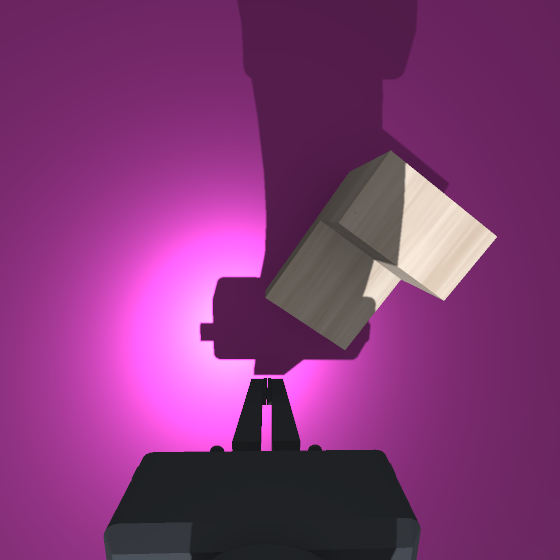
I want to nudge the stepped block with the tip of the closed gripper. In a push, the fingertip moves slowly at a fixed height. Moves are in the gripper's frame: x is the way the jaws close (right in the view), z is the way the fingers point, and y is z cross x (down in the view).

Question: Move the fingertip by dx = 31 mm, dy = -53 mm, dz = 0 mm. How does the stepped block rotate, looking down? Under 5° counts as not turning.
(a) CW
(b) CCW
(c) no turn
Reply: c

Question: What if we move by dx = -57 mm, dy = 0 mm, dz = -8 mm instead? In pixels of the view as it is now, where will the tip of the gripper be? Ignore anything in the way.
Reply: (162, 389)

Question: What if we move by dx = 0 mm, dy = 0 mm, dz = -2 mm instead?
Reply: (267, 383)
